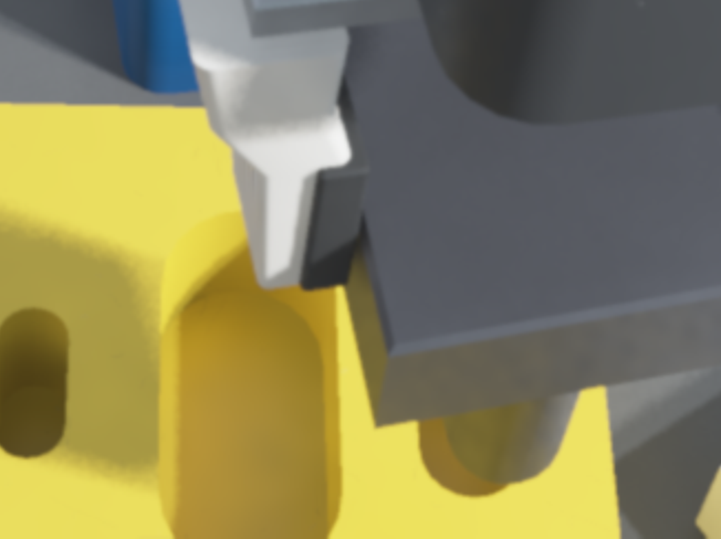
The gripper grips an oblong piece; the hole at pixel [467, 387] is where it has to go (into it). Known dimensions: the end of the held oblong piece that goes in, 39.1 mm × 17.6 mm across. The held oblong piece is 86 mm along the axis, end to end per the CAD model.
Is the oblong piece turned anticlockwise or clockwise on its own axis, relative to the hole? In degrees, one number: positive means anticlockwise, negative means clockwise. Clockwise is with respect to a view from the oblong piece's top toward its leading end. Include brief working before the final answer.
Across its leading end, its midline runs from (437, 370) to (534, 352)
Matched to the hole, that would run from (436, 361) to (536, 361)
So it's rolled about 11° anticlockwise
=> 11
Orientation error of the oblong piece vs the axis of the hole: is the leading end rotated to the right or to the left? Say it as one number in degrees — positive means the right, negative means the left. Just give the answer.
0
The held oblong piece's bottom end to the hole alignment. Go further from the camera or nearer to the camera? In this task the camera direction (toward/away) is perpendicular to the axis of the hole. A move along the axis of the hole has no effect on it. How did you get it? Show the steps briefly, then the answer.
Leading end at (486, 361), hole at (467, 387)
Gap along the axis ≈ 46.8 mm
Pushed straight in, it lands at (451, 491)
Its miss has a component of 104.2 px nearer to the camera
Scale that way ≈ 5.52 px/mm
Offset = 104.2 / 5.52 = 18.9 mm
=> Further
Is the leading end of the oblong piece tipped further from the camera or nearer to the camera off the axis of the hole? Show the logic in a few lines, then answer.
If it were straight, the oblong piece would be seen about 28° from end-on
It's seen about 22° from end-on
Its top leans 28 - 22 = 6° nearer to the camera, so its leading end points further from the camera
=> Further
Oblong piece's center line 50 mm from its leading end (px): (523, 226)
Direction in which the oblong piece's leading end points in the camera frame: [-0.04, 0.56, 0.83]
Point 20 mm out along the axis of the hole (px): (481, 332)
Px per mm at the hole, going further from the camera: 5.4
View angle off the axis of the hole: 27 degrees
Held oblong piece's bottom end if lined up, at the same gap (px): (502, 252)
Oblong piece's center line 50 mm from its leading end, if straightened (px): (531, 192)
